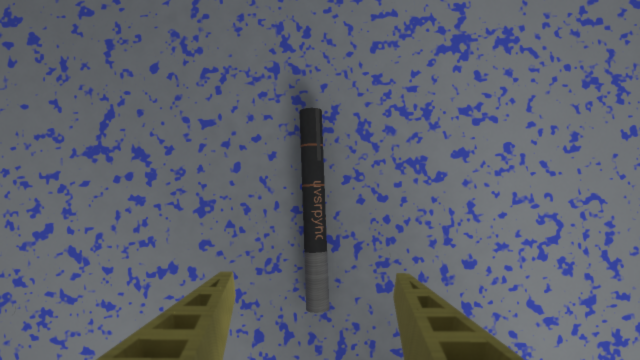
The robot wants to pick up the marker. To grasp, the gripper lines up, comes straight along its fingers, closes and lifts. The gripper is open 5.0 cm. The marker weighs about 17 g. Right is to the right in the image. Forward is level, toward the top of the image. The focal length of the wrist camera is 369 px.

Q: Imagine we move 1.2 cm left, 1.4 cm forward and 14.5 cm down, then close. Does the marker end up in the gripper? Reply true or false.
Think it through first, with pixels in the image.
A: Open fingertips: (262, 218) and (333, 219)
Their height above the table: 0.8 cm
Way in: clear.
The fingers overlap it by 1.2 cm from their tips.
Width at the pads: 1.5 cm
Once gripped, the pads press on it head-on.
Weight: about 17 g
Center of mass: (314, 208)
The pads can hold that.
Answer: true

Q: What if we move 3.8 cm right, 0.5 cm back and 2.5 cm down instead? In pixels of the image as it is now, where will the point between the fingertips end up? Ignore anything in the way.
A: (414, 282)

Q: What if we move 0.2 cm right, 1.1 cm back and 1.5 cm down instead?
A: (321, 306)
